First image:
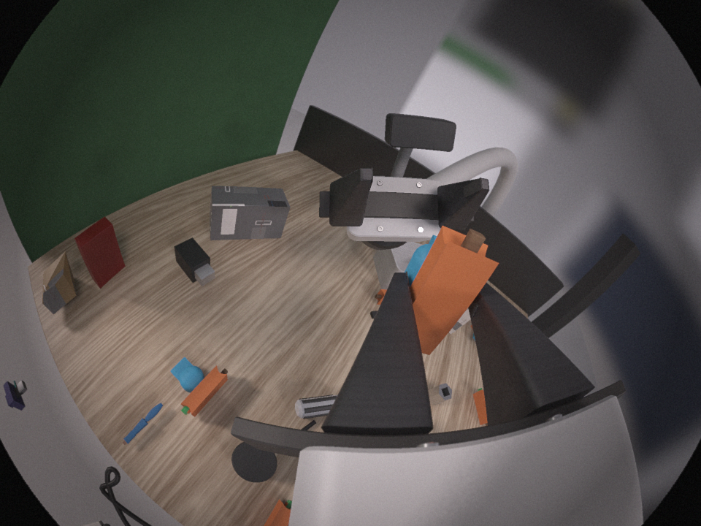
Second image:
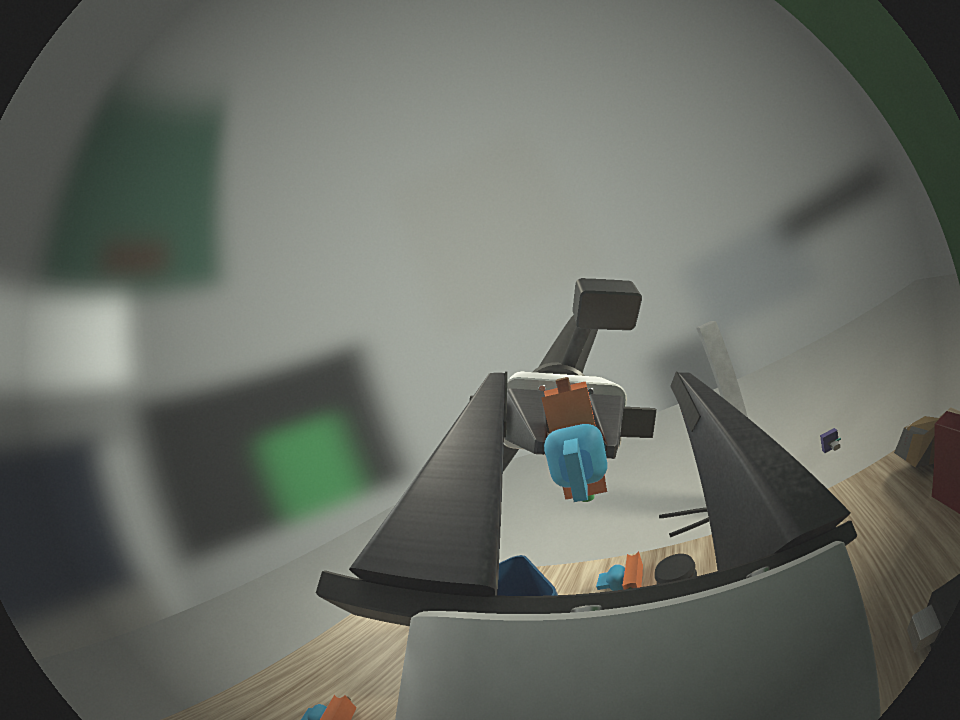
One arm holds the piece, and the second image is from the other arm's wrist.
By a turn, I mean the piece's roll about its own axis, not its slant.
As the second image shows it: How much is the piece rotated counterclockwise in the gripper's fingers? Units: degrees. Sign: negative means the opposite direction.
+19
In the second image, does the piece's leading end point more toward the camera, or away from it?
toward
